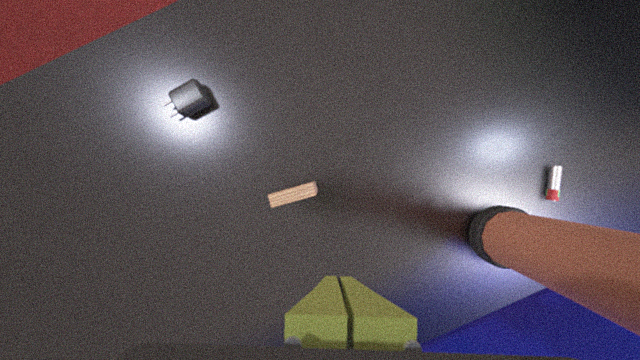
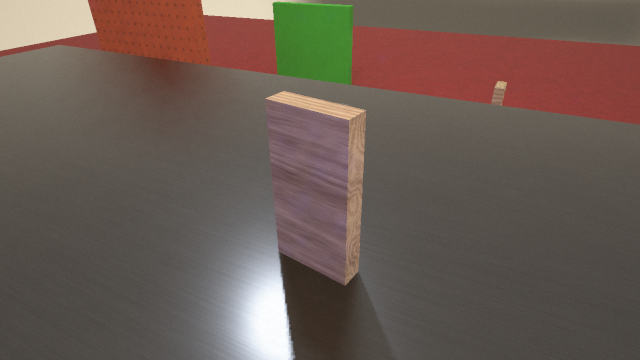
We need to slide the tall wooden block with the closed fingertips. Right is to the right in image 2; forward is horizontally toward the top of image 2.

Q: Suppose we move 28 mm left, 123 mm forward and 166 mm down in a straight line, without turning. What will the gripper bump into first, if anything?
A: Nothing
